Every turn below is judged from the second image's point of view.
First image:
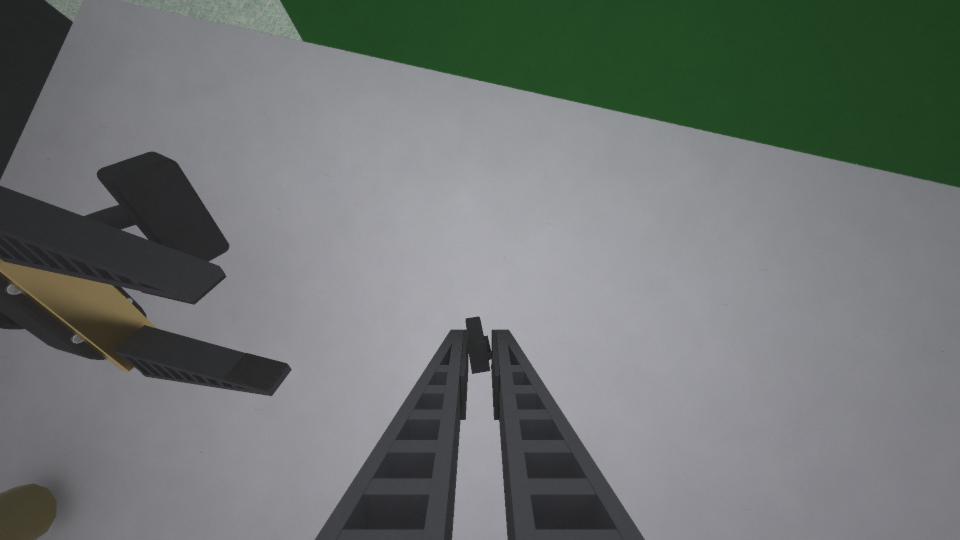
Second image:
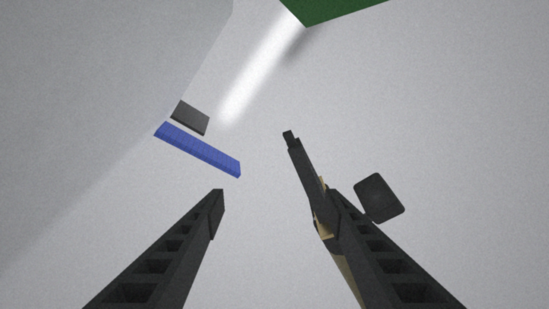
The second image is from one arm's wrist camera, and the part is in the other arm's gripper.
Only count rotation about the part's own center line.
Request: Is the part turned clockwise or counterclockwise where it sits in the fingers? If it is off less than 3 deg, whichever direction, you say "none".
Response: Clockwise
